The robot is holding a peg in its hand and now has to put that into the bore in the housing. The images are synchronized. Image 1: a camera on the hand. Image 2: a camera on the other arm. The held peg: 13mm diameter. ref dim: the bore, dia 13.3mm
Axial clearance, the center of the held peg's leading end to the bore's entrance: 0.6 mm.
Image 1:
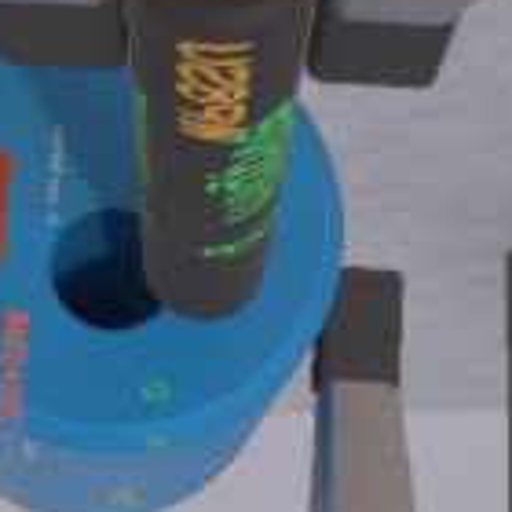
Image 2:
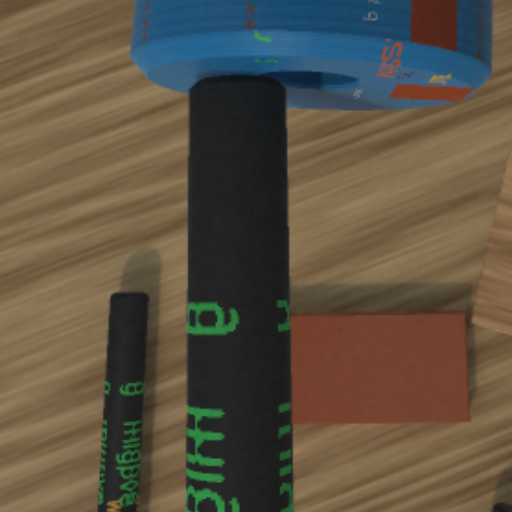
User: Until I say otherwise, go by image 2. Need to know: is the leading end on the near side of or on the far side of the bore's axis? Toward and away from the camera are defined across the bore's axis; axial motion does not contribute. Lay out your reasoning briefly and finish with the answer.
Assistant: Image 2: leading end at (237, 82), bore at (309, 80)
Image 1: leading end at (204, 263), bore at (113, 266)
Let g be the gap along the axis, d the offset away from image 2's camera, and s the offset to the right in image 2
s ≈ -9.6 mm
In image 2 it looks 0.7 mm out along the axis: 0.99 g + 0.16 d + 0.01 s = 0.7
In image 1 it looks 2.1 mm out along the axis: 0.25 g + 0.97 d - 0.06 s = 2.1
Solving: g = 0.6 mm, d = 1.4 mm
=> Far side
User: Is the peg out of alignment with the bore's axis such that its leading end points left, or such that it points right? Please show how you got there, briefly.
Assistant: Leading end at (237, 82)
50 mm back along its center line: (239, 487)
If it were straight, that would be at (209, 485)
The difference has a component of 30.5 px right
At about 8.21 px/mm, that's 30.5 / 8.21 = 3.7 mm
Its rear end leans asin(3.7 / 50) = 4° that way, so its leading end points left
=> Left
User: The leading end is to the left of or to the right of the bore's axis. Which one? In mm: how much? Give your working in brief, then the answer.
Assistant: Leading end at (237, 82), bore at (309, 80)
Gap along the axis ≈ 0.6 mm
Pushed straight in, it lands at (237, 78)
Its miss has a component of 71.6 px left
Scale that way ≈ 7.45 px/mm
Offset = 71.6 / 7.45 = 9.6 mm
=> Left, 9.6 mm
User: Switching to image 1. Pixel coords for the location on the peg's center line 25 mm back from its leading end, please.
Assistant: (208, 198)
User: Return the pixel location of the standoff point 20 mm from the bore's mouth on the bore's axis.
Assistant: (122, 214)
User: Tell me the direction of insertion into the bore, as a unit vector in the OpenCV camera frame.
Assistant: [-0.06, 0.33, 0.94]
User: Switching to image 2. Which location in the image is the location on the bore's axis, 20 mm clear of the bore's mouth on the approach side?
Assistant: (301, 233)
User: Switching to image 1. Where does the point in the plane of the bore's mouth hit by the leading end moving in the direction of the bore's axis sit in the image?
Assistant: (204, 264)
